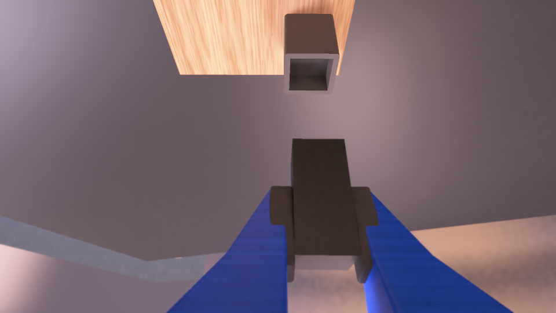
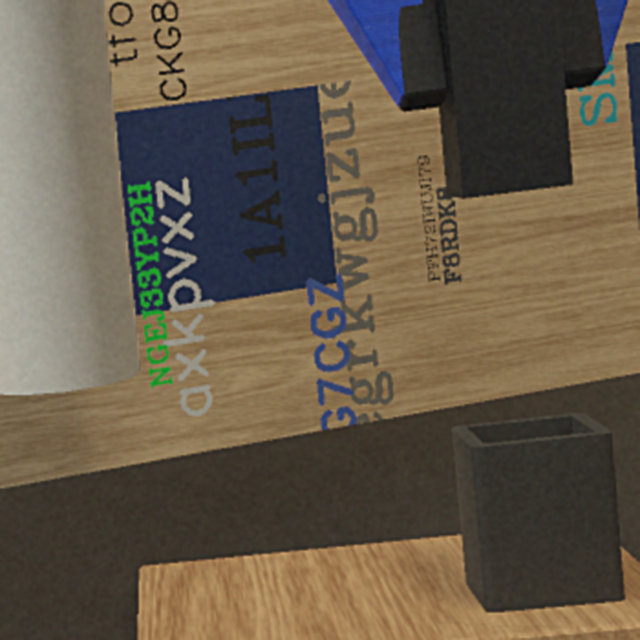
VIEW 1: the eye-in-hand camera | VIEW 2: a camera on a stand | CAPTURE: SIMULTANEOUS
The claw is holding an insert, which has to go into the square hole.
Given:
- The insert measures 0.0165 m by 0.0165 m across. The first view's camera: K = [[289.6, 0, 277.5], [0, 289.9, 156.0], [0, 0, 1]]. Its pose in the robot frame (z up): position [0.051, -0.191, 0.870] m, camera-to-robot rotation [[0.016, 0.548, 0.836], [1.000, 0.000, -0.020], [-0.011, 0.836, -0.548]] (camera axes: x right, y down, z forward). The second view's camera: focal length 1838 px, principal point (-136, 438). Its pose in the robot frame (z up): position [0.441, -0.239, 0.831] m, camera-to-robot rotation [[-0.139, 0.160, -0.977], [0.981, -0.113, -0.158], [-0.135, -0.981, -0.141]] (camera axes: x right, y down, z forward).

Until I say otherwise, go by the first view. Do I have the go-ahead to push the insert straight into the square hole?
Yes. It's lined up and straight, so slide it straight in.

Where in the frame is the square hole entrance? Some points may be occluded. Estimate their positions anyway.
(310, 75)

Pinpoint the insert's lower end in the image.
(315, 153)

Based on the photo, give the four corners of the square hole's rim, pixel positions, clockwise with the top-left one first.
(290, 58), (333, 58), (327, 90), (289, 90)

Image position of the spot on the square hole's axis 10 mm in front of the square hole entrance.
(311, 92)

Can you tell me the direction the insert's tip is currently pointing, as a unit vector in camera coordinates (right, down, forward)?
[0.01, -0.84, 0.55]

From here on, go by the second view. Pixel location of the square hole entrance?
(528, 429)

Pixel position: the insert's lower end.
(508, 190)

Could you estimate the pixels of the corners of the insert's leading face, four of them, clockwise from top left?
(446, 195), (550, 182), (573, 184), (463, 199)

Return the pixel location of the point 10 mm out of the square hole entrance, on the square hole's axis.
(523, 369)

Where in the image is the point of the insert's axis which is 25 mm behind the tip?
(494, 32)

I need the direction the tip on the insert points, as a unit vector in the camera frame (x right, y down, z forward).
[0.14, 0.98, 0.14]

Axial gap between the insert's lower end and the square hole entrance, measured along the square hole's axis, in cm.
3.89 cm

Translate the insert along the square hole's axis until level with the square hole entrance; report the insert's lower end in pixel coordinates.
(528, 429)

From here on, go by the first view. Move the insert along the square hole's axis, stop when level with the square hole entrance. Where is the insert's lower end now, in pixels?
(310, 75)
